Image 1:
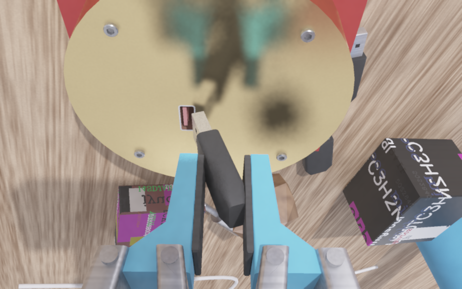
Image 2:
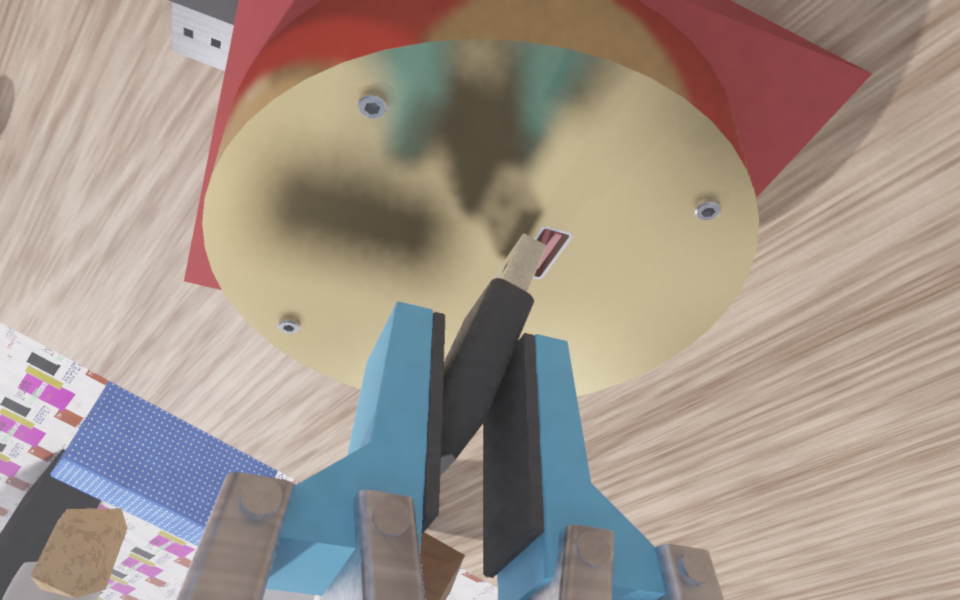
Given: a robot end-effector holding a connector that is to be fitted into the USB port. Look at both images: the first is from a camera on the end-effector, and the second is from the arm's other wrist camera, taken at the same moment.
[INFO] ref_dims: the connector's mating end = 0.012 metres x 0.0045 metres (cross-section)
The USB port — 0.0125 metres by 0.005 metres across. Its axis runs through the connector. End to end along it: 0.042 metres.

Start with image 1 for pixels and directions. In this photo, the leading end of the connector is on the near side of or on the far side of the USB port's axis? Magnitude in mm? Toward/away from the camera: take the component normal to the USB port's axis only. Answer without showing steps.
0.0 mm
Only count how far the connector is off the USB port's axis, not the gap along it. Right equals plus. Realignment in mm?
-4.1 mm
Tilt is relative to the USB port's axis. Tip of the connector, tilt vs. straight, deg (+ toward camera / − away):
-9°
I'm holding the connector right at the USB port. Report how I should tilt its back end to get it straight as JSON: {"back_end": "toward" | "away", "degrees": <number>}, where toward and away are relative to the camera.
{"back_end": "away", "degrees": 9}
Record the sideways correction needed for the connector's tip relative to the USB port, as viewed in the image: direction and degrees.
Right, 18°
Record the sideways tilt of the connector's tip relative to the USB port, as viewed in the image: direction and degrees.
Left, 18°
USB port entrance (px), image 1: (187, 118)
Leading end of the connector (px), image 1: (198, 124)
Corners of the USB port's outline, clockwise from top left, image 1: (179, 106), (193, 106), (194, 129), (181, 129)
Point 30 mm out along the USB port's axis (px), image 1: (180, 188)
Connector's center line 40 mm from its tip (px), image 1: (235, 211)
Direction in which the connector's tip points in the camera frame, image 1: [-0.33, -0.66, 0.67]
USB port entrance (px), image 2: (541, 253)
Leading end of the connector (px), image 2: (522, 257)
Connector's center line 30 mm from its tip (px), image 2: (459, 396)
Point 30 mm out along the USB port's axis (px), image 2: (549, 400)
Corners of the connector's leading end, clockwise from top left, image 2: (524, 232), (547, 245), (520, 281), (498, 269)
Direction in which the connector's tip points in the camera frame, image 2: [0.35, -0.73, 0.59]
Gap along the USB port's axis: 2.6 mm
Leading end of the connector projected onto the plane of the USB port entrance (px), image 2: (521, 246)
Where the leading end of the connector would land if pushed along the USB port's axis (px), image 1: (198, 119)
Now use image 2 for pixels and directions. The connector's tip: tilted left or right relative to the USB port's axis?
Right
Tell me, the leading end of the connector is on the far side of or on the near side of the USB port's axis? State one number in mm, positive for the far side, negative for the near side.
-2.2
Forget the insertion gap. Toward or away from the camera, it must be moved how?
Away from the camera
